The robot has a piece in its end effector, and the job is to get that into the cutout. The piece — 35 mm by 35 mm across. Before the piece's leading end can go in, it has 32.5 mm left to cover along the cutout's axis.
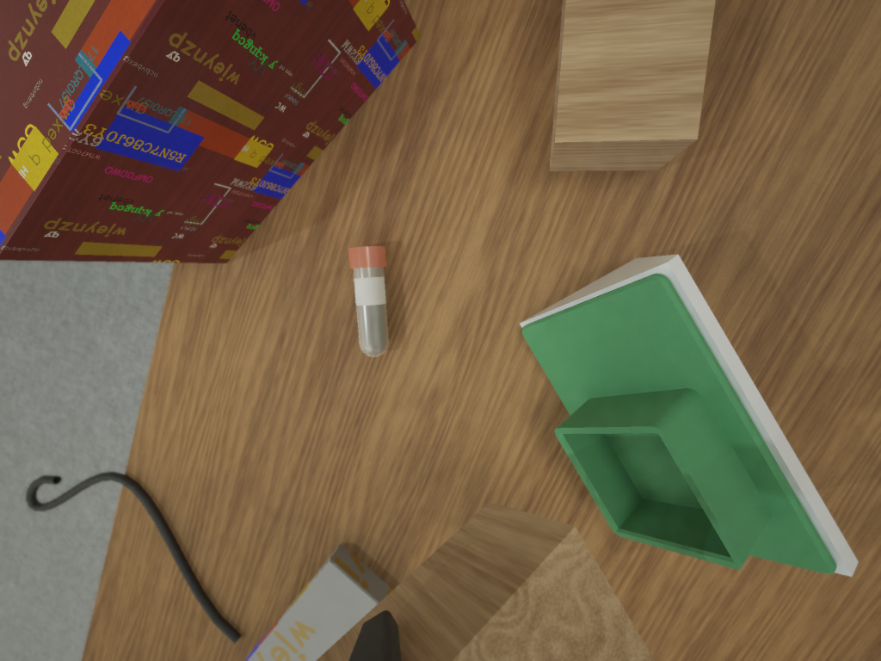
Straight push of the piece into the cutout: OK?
Yes. It's lined up and straight, so guide it straight in.
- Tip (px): (562, 573)
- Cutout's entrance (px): (634, 489)
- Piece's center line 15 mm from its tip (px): (521, 620)
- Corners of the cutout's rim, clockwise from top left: (561, 435), (657, 435), (730, 559), (617, 529)
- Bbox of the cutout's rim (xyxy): [561, 435, 730, 559]
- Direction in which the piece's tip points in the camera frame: [0.77, -0.46, 0.45]
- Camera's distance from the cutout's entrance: 13.7 cm
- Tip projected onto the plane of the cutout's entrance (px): (634, 489)
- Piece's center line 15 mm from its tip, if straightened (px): (521, 620)
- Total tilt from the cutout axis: 0 degrees
